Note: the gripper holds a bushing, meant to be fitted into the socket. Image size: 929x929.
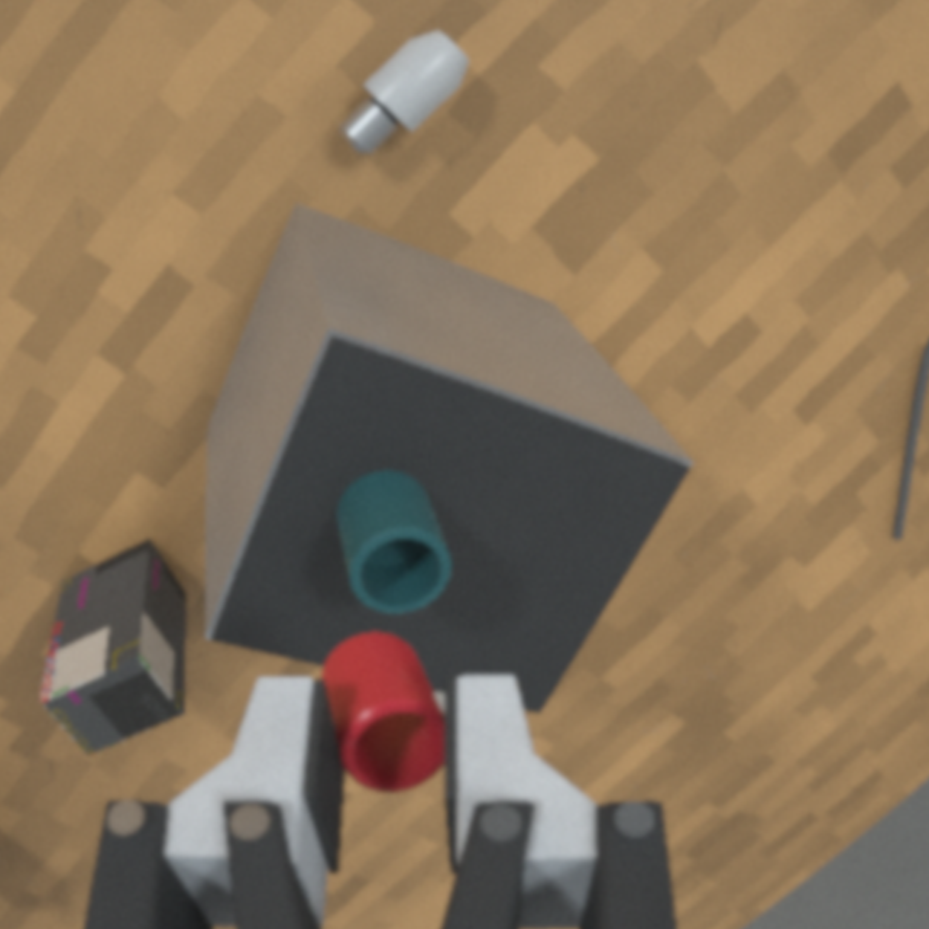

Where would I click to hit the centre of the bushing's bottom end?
(371, 677)
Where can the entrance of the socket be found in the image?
(401, 573)
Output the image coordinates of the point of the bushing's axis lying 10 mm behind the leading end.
(384, 712)
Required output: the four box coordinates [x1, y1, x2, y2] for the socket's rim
[360, 538, 441, 606]
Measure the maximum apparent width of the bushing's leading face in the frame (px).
100
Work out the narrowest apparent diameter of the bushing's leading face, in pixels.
85
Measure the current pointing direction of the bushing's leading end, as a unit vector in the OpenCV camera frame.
[-0.28, -0.41, 0.87]
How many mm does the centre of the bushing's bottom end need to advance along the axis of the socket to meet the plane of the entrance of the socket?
38.2 mm
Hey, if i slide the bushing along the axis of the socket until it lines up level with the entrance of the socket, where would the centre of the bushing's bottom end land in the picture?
(341, 541)
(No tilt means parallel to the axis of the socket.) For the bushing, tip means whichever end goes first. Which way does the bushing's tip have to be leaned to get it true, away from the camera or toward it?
Toward
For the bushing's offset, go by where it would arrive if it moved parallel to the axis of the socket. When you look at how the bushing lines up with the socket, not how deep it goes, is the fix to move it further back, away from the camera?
Yes
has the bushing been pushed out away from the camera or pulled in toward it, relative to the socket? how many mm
pulled in toward the camera, 9.9 mm
